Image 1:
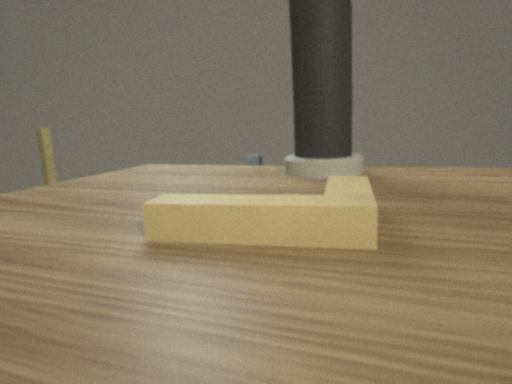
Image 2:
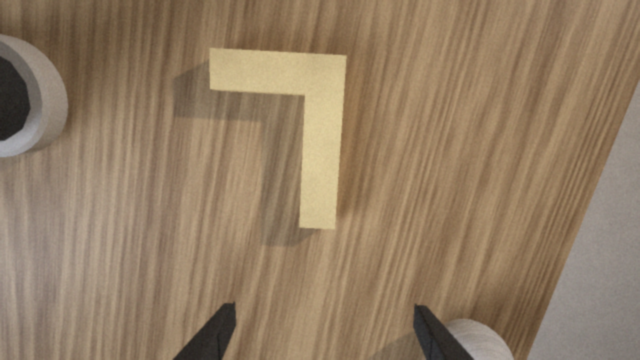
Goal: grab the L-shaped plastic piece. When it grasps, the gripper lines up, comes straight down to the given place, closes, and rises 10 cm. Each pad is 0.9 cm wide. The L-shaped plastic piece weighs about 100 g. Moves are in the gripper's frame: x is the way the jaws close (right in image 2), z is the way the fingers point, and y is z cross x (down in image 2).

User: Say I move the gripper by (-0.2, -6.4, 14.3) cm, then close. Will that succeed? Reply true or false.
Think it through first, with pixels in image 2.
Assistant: Open fingertips: (279, 119) and (364, 119)
Their height above the table: 1.2 cm
Way in: clear.
The fingers overlap it by 0.9 cm from their tips.
Width at the pads: 2.7 cm
Once gripped, the pads press on it head-on.
Weight: about 100 g
Center of mass: (301, 120), 1.6 cm horizontally from the middle of where it's gripped
The pads can hold that.
Answer: true
